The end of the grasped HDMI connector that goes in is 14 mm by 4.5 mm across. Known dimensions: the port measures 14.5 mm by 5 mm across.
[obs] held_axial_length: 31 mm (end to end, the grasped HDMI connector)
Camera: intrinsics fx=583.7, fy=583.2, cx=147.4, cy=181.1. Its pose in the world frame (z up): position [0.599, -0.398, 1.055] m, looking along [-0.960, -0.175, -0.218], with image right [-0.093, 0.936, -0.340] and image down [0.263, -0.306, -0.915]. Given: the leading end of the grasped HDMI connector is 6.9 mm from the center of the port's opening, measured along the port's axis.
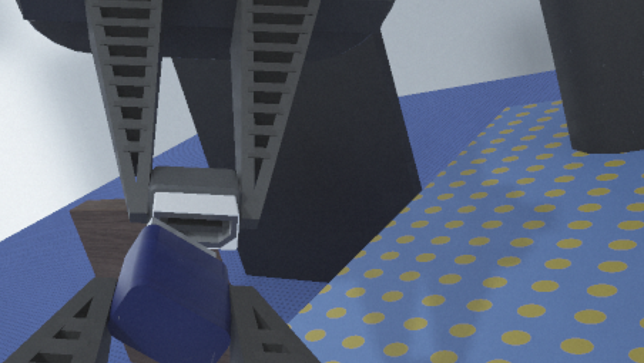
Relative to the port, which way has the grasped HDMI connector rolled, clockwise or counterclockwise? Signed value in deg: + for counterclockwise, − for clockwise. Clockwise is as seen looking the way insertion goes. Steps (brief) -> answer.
Across its tip, its midline runs from (147, 225) to (209, 261)
Matched to the port, that would run from (142, 240) to (215, 245)
So it's rolled about 28° clockwise
So: -28
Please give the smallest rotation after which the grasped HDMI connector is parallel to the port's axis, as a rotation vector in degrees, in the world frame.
[0, 2, 1]
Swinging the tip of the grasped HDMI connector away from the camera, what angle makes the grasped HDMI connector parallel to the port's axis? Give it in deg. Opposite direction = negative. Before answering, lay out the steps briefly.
If it were straight, the grasped HDMI connector would be seen about 26° from end-on
It's seen about 25° from end-on
Its back end leans 26 - 25 = 1° towards the camera, so its tip points away from the camera
So: -1
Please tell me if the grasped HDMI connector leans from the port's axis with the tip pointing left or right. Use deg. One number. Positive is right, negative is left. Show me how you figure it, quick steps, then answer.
Tip at (178, 243)
30 mm back along its center line: (168, 331)
If it were straight, that would be at (175, 336)
The difference has a component of 6.9 px left
At about 6.99 px/mm, that's 6.9 / 6.99 = 1.0 mm
Its back end leans asin(1.0 / 30) = 2° that way, so its tip points right
So: +2
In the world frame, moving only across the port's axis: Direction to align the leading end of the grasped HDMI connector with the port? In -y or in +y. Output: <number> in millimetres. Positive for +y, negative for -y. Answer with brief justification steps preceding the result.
Move right ≈ 3.2 mm, along [-0.03, 0.95, -0.32]
Move away from the camera ≈ 0.4 mm, along [-0.09, -0.32, -0.94]
y: 3.2 × 0.95 + 0.4 × -0.32 = 2.9 mm
So: +2.9
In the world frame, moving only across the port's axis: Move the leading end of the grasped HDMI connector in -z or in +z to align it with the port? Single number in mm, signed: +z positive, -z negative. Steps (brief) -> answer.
Move right ≈ 3.2 mm, along [-0.03, 0.95, -0.32]
Move away from the camera ≈ 0.4 mm, along [-0.09, -0.32, -0.94]
z: 3.2 × -0.32 + 0.4 × -0.94 = -1.4 mm
So: -1.4
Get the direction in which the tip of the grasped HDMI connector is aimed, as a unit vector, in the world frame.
[-1.00, 0.02, 0.06]
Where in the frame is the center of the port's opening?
(194, 230)
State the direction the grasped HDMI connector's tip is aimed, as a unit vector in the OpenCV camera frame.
[0.10, -0.32, 0.94]
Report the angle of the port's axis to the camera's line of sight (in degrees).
25°
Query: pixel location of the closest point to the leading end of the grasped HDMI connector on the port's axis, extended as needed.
(195, 245)
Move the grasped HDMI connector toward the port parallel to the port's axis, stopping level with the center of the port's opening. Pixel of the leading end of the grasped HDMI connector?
(178, 228)
